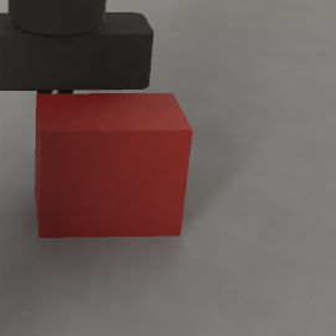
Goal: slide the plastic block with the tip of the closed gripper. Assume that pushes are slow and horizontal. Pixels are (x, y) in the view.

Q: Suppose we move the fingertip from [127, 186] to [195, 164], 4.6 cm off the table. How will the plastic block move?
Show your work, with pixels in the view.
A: In the view, it goes mostly right.
The center of mass is at [107, 163]. Projected to the push's height, it's at [107, 155].
The push's line passes below the center of mass.
Pushing right, below the center of mass, turns it counterclockwise.
Answer: It slides, and turns counterclockwise by about 15° (seen from above).
